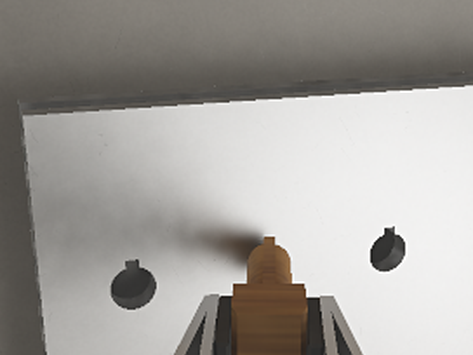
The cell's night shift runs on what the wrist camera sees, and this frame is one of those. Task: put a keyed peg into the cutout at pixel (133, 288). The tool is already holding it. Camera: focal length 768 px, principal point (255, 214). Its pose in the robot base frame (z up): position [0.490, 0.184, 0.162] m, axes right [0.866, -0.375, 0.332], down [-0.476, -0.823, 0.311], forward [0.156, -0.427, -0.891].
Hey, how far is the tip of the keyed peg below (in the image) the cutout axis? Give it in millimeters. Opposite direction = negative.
-2.2

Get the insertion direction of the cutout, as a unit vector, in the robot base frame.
[0.00, 0.00, -1.00]

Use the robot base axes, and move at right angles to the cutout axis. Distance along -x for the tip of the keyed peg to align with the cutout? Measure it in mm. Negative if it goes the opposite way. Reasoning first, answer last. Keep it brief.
Move right ≈ -27.4 mm, along [0.92, -0.40, 0.00]
Move toward the bottom of the picture ≈ 2.2 mm, along [-0.40, -0.92, 0.00]
x: -27.4 × 0.92 + 2.2 × -0.4 = -26.1 mm
Answer: 26.1

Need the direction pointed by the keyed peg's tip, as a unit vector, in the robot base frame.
[0.32, -0.14, -0.94]

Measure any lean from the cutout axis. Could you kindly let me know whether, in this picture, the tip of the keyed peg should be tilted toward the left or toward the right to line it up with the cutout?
The tip should be tilted toward the left.

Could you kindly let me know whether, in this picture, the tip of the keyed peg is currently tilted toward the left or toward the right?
The tip is tilted toward the right.

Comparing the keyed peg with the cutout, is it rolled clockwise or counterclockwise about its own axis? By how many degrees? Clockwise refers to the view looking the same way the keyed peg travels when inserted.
0°
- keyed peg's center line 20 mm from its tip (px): (269, 306)
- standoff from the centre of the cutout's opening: 1.6 mm
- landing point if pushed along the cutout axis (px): (266, 259)
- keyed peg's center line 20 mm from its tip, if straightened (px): (308, 303)
